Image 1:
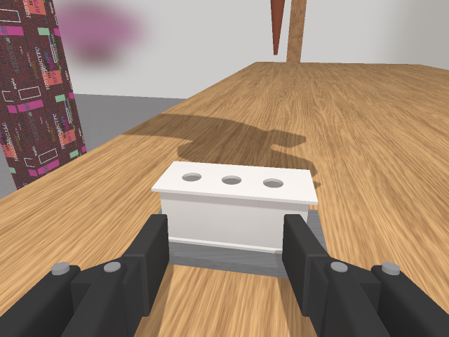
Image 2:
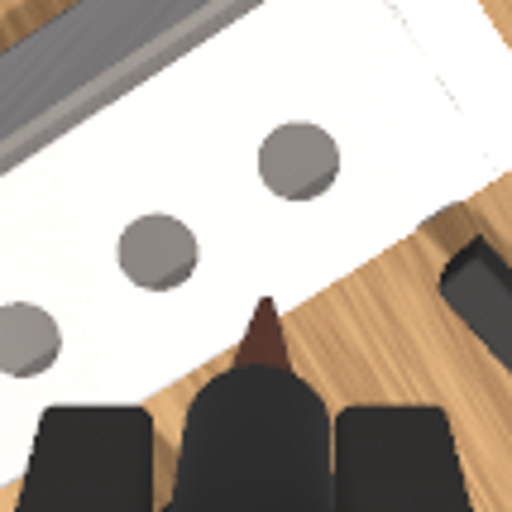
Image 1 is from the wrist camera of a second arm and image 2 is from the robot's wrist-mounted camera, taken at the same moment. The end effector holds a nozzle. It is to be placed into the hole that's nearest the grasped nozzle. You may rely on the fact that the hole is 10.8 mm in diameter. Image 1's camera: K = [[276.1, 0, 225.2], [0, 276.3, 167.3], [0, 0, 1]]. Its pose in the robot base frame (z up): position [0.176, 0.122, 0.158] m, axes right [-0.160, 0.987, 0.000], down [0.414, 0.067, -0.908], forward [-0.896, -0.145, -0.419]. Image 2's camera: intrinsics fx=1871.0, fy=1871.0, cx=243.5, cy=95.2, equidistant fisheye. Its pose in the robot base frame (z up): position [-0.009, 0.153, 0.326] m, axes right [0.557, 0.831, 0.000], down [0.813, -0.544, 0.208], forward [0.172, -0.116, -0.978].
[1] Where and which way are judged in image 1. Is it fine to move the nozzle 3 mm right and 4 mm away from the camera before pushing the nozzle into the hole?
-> Not yet. That move goes the wrong way. Move the nozzle 3 mm right and 4 mm towards the camera. Then slide it straight in.
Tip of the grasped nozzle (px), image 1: x=275, y=55
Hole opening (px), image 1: x=273, y=183
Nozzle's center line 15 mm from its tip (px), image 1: x=277, y=17
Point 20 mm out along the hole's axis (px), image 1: x=275, y=147
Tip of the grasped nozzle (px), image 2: x=266, y=303
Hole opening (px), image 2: x=298, y=161
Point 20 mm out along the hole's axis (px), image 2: x=303, y=201
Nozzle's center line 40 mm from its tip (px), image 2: x=255, y=469
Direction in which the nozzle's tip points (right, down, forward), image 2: [0.03, -0.22, 0.98]
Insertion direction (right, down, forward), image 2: [0.00, -0.21, 0.98]
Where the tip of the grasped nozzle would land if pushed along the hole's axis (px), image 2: x=260, y=151
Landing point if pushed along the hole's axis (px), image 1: x=266, y=179
